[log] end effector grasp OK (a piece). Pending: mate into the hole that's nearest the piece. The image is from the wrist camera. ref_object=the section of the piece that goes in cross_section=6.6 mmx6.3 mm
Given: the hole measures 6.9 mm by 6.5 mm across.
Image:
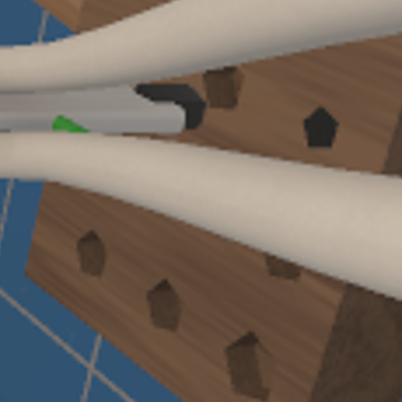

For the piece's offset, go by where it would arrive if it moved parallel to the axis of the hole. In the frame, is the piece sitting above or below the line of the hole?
Above
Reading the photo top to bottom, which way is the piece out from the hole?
Toward the top
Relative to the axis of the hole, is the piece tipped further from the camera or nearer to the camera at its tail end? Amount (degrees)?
0 deg
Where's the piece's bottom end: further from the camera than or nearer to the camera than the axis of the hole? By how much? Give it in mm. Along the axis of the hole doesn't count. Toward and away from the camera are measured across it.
0.6 mm nearer
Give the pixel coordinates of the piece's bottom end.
(193, 108)
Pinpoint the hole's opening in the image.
(320, 129)
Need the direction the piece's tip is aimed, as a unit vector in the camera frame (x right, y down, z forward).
[0.86, -0.03, 0.50]
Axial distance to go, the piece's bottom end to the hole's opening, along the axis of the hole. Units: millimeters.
26.5 mm
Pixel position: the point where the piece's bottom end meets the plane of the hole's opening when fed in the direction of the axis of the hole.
(323, 105)
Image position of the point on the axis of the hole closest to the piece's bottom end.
(190, 133)
